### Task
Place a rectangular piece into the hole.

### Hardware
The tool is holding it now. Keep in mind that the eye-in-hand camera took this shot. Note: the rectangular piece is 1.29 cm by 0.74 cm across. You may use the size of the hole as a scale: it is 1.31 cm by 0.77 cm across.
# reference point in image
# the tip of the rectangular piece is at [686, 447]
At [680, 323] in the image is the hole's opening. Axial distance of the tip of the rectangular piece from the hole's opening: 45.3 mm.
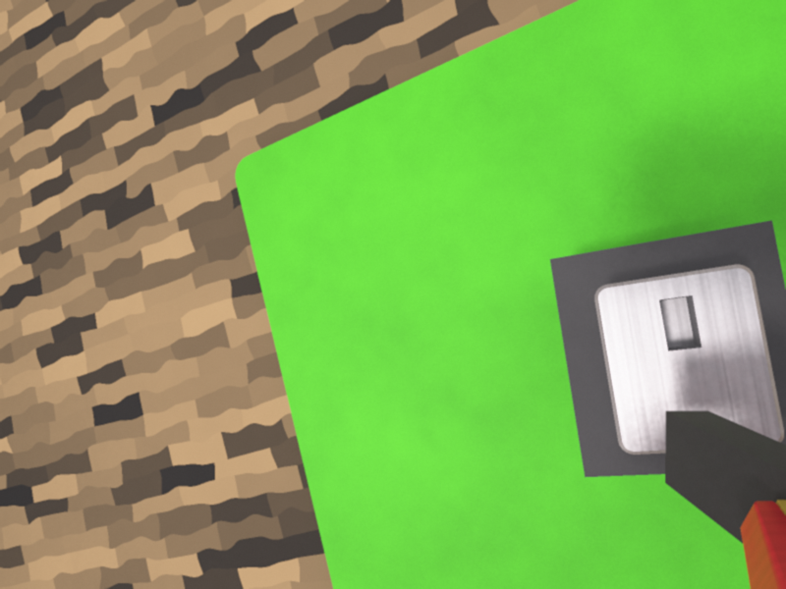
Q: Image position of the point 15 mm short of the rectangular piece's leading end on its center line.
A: [736, 476]
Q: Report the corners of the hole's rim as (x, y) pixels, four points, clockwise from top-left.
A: [658, 299], [692, 295], [701, 347], [668, 351]
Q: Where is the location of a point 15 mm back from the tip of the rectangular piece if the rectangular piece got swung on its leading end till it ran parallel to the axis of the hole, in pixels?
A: [697, 468]
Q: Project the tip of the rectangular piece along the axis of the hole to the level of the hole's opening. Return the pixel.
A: [666, 408]
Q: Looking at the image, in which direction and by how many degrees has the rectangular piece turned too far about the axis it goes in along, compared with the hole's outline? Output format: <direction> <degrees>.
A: clockwise 8
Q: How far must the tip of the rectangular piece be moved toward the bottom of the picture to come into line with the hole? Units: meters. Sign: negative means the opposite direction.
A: -0.0214
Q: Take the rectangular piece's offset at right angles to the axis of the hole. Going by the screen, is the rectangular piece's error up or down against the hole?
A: The error is down on the screen.
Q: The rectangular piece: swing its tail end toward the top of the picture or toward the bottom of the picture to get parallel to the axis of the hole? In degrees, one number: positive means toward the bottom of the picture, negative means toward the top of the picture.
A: -4
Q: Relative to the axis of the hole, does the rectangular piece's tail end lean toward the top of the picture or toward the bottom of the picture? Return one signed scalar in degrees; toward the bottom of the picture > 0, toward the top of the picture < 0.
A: +4
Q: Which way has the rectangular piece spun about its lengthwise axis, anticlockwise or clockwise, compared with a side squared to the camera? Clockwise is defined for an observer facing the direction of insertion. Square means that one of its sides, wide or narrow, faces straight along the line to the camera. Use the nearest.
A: anticlockwise
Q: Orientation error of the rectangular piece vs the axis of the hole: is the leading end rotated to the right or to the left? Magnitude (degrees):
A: 21° left
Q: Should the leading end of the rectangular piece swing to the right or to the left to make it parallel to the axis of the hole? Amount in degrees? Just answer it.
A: 21° right
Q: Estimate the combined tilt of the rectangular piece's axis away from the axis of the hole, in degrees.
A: 21
